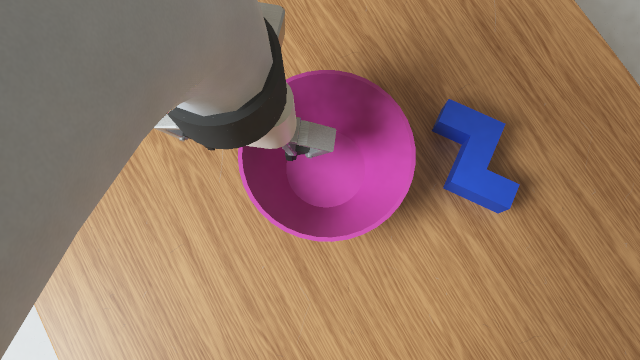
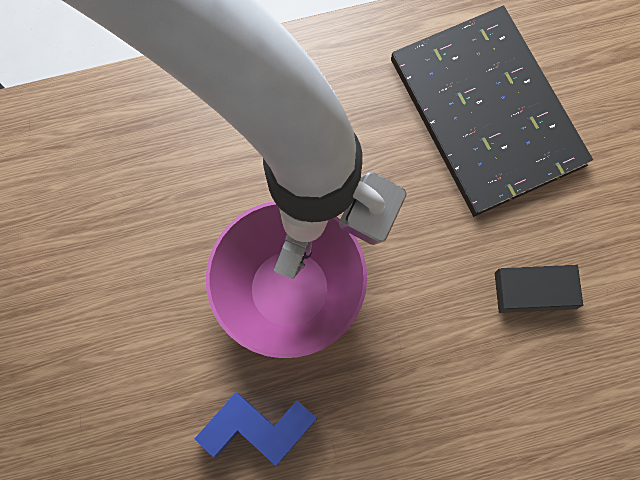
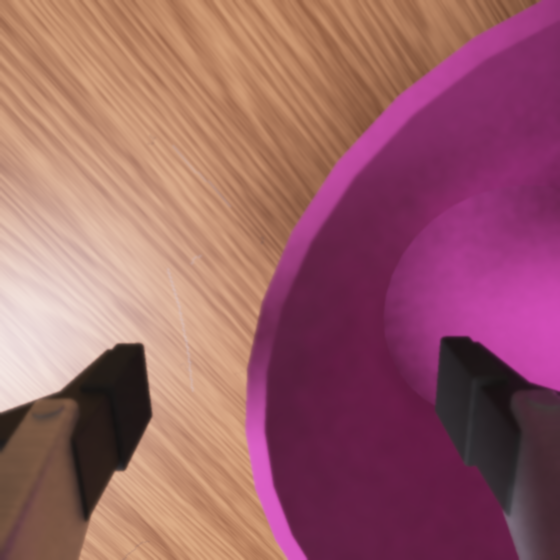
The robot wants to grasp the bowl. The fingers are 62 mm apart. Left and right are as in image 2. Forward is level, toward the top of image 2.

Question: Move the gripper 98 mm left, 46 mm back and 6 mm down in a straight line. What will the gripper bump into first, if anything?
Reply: The bowl
